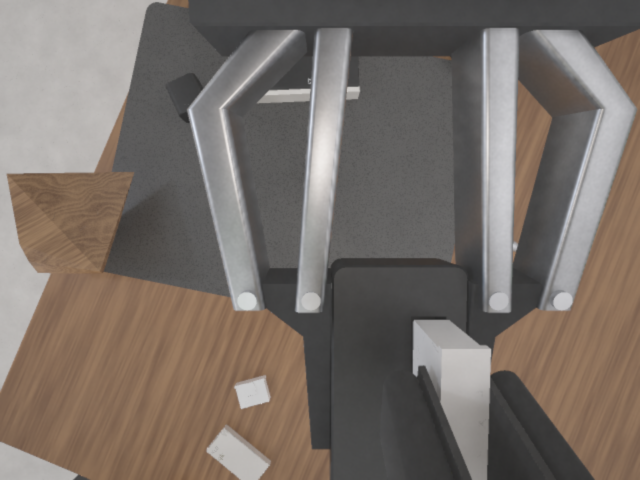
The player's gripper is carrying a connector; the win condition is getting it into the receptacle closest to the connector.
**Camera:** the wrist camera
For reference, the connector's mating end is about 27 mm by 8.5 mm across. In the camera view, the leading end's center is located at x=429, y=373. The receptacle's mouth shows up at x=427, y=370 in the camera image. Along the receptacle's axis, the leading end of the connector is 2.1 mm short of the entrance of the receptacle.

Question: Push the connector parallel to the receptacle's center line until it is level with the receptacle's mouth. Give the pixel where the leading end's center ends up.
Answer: x=427, y=370

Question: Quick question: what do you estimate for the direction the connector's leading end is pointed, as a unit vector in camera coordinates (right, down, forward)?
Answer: [0.00, -0.07, 1.00]

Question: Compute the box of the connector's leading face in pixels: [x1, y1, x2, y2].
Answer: [411, 319, 448, 426]

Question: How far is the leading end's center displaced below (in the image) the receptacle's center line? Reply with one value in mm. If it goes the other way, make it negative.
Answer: 0

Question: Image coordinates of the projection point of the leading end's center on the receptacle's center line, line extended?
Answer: x=430, y=373

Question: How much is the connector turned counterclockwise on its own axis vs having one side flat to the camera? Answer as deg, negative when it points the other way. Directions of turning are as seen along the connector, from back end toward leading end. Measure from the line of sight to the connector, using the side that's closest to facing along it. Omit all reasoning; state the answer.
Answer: -35

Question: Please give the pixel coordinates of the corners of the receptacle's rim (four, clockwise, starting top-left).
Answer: x=411, y=316, x=446, y=316, x=444, y=422, x=409, y=422

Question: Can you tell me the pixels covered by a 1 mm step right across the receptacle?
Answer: 4.0

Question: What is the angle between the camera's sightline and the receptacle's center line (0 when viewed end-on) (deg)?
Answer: 27 deg
